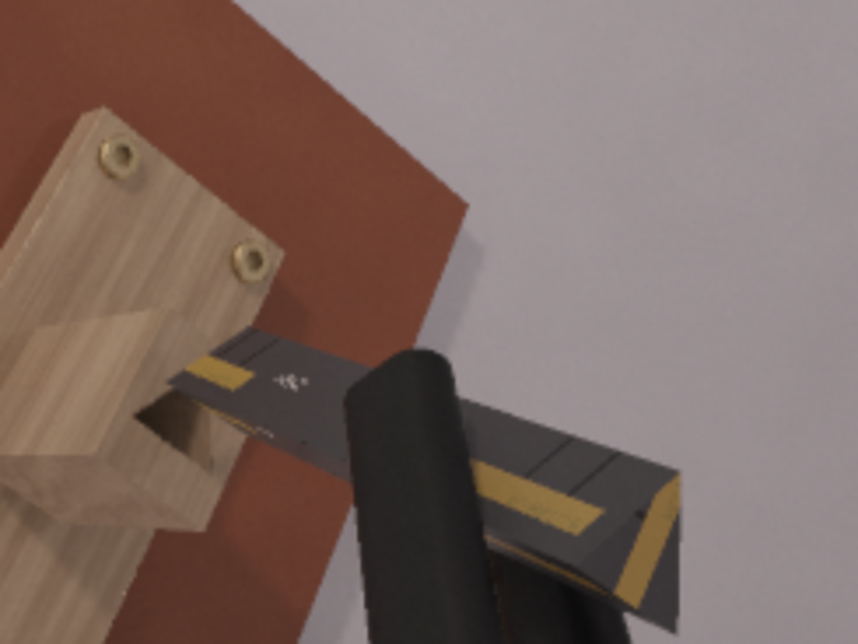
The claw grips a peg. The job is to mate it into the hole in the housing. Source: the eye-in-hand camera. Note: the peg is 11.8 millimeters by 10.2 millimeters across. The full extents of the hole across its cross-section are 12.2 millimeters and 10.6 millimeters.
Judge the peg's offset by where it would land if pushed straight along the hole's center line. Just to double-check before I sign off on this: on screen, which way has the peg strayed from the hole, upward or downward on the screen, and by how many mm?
Upward, 3.9 mm
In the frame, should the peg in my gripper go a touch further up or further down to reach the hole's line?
down
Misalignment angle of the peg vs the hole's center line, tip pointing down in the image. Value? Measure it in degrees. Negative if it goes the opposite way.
-13
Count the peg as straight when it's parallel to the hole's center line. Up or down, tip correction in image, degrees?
Down 13°
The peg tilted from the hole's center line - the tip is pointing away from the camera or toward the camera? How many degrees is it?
6° away
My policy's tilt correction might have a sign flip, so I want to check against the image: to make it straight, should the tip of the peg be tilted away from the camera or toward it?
The tip should be tilted toward the camera.
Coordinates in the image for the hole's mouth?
(186, 417)
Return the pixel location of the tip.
(218, 379)
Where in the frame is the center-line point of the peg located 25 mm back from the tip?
(335, 428)
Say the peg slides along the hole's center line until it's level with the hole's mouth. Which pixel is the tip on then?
(186, 382)
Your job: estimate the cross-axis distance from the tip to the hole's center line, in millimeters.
3.9
